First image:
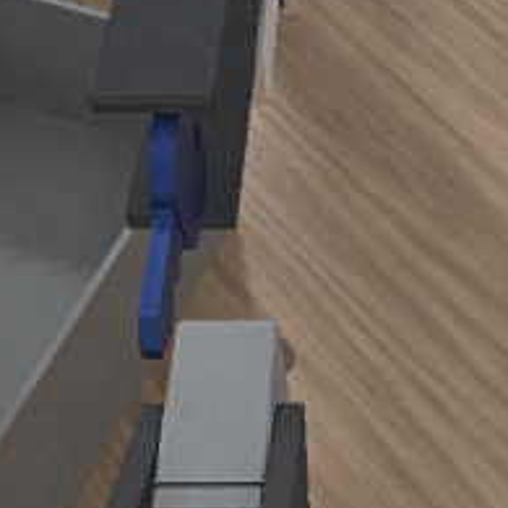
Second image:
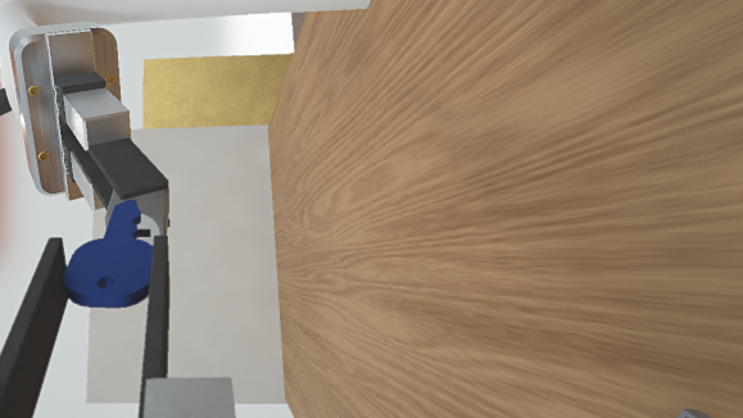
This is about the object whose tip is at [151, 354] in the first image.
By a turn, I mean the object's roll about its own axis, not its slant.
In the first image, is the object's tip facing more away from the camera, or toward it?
toward
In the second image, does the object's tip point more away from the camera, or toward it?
away
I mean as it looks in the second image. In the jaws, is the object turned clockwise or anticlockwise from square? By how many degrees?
0°
